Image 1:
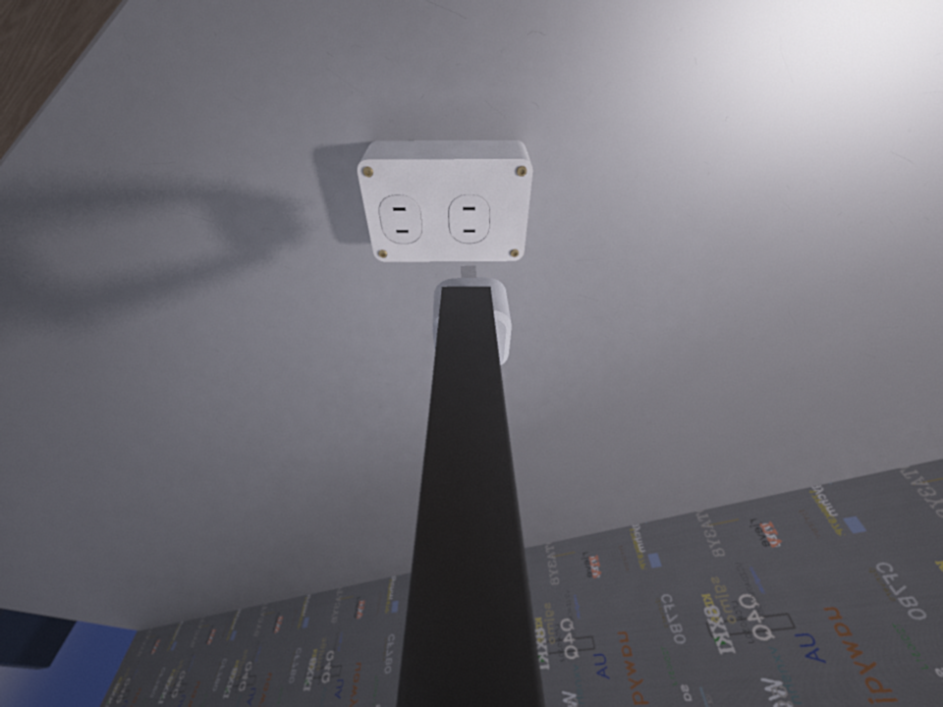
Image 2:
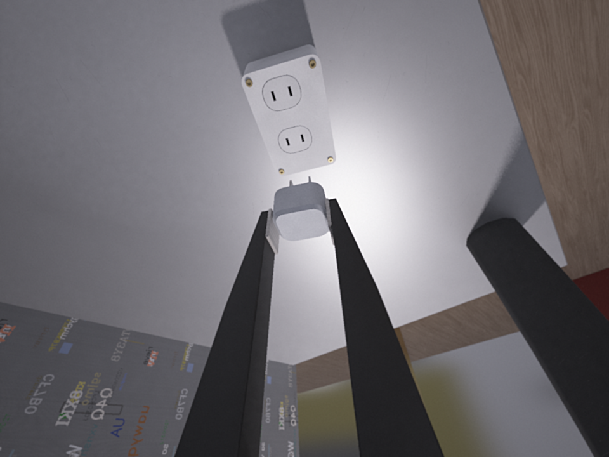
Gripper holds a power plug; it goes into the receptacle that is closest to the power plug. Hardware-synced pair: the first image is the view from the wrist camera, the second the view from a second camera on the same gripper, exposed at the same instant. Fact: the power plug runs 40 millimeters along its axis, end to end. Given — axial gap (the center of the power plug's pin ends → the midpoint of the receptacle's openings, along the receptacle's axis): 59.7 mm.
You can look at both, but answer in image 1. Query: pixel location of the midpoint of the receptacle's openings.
(469, 220)
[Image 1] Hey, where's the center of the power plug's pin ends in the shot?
(468, 279)
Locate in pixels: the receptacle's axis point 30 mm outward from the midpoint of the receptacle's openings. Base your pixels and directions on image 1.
(469, 248)
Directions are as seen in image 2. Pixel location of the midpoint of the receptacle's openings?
(295, 140)
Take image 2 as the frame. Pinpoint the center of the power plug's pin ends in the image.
(300, 181)
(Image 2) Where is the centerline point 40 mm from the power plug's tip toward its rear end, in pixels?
(302, 226)
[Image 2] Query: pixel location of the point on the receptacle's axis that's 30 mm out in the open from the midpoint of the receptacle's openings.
(296, 159)
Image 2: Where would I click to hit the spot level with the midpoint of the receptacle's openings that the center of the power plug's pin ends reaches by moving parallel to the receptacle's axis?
(297, 138)
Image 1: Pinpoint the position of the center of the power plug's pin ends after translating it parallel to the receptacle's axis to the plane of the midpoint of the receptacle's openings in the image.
(467, 216)
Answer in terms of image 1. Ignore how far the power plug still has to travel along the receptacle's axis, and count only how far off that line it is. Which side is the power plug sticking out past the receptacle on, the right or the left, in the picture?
left
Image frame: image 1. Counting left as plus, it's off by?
0.8 mm
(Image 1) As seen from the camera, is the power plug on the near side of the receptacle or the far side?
near
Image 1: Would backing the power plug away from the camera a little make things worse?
No
